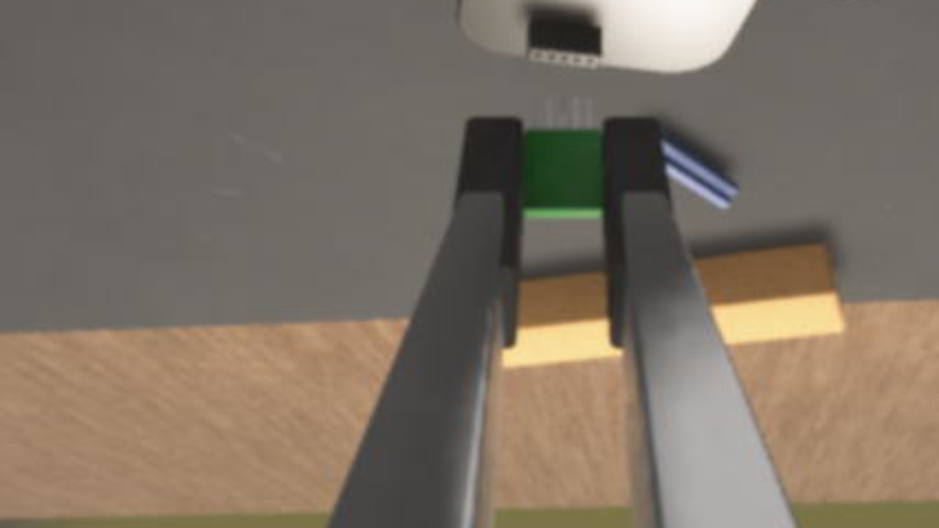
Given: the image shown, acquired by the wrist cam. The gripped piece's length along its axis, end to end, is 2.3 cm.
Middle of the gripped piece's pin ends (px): [562, 99]
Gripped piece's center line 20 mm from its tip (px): [562, 197]
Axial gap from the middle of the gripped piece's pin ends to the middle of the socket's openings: 10.1 mm
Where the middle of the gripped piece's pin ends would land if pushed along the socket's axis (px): [562, 54]
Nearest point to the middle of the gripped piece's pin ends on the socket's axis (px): [564, 103]
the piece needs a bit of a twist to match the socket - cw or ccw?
cw
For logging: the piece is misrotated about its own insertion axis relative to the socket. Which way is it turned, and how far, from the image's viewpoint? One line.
counterclockwise 11 degrees
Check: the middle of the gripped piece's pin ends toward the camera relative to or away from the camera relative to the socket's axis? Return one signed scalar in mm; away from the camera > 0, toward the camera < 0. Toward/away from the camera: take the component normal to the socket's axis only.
-1.2
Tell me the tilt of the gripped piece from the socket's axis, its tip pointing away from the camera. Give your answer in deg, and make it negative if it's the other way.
0
